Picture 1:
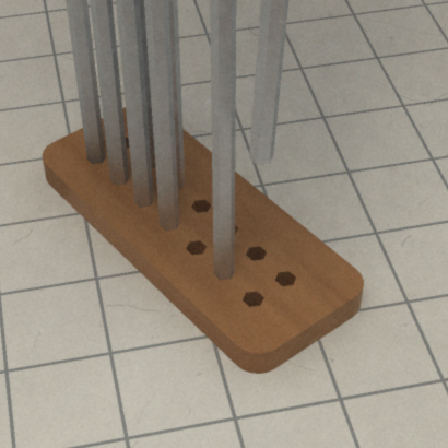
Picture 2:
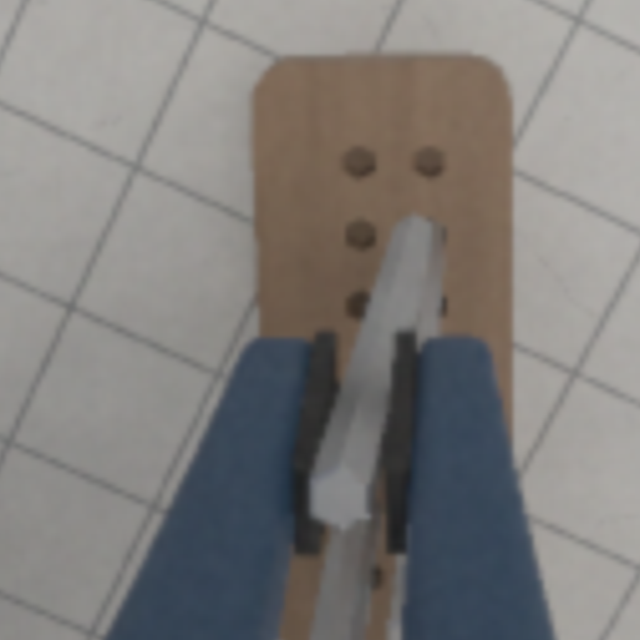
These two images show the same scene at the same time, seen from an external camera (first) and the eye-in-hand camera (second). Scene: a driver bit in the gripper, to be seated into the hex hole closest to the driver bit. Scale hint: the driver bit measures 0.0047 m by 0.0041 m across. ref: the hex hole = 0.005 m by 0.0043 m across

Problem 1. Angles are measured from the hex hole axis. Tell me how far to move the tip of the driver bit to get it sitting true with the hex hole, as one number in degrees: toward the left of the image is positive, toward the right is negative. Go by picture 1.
-2°
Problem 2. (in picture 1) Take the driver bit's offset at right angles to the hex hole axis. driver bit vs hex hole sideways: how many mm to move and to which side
0.7 mm, left
